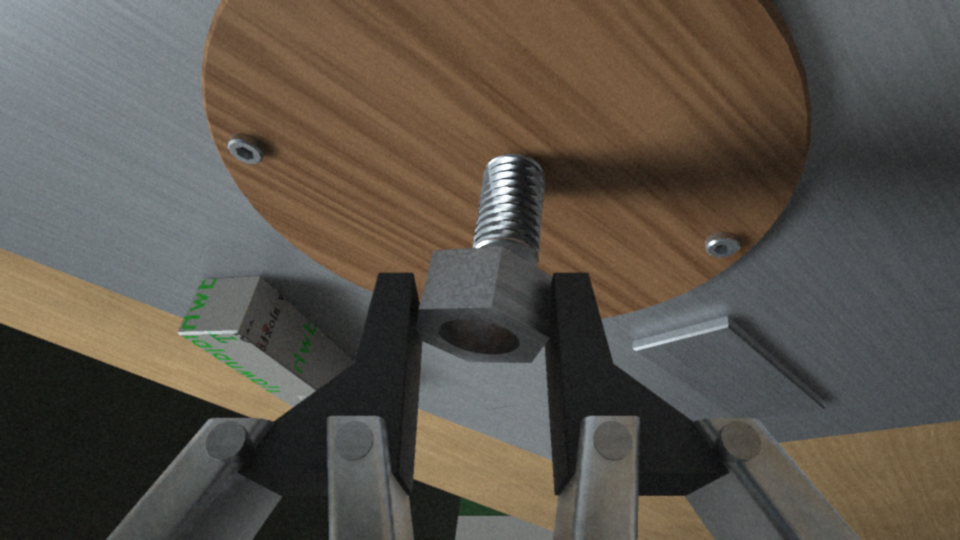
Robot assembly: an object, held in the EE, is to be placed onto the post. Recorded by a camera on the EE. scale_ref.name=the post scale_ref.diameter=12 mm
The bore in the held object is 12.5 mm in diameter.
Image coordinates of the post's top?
[504, 259]

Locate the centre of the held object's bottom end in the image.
[489, 279]

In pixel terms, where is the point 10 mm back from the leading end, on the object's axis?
[478, 336]

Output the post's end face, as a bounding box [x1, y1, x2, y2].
[471, 240, 537, 277]

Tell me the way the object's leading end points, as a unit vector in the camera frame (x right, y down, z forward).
[0.16, -0.85, 0.49]

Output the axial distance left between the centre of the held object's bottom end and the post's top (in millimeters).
7 mm

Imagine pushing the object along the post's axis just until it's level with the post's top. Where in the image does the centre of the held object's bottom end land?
[493, 245]

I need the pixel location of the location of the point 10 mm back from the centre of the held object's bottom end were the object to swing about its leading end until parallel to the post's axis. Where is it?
[481, 335]

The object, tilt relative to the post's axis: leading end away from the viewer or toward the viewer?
Toward

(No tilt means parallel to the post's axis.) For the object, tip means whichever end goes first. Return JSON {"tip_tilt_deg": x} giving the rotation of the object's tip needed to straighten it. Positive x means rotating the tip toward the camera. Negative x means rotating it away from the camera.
{"tip_tilt_deg": -3}

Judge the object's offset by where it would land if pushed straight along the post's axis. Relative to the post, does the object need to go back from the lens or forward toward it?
Back from the lens, 4 mm.

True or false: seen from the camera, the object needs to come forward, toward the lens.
False

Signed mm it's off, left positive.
2 mm

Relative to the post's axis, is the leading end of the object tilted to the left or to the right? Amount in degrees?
Right, 2 deg

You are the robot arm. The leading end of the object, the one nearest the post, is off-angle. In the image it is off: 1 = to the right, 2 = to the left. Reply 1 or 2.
1
